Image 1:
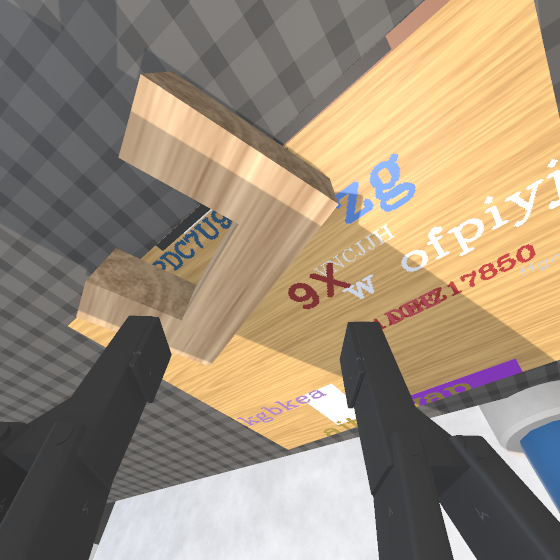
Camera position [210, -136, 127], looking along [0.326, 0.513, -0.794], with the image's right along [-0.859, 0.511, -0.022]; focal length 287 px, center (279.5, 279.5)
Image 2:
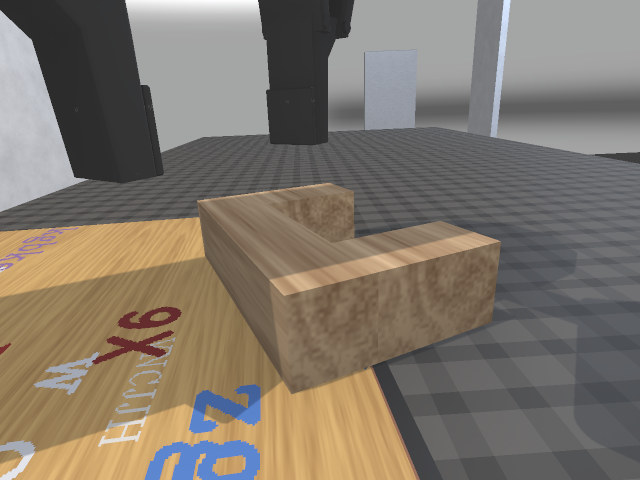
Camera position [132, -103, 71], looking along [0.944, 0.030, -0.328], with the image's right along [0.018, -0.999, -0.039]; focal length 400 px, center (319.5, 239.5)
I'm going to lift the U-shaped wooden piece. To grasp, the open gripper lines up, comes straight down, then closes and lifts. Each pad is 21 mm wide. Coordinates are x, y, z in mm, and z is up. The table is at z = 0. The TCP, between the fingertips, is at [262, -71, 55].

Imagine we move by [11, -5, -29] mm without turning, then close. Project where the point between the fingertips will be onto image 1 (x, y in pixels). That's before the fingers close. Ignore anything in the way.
[233, 292]

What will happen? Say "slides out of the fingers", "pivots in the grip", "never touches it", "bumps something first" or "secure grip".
bumps something first

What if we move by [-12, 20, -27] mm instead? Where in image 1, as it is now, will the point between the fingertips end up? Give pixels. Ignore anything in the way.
[303, 310]

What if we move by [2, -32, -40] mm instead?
[217, 225]
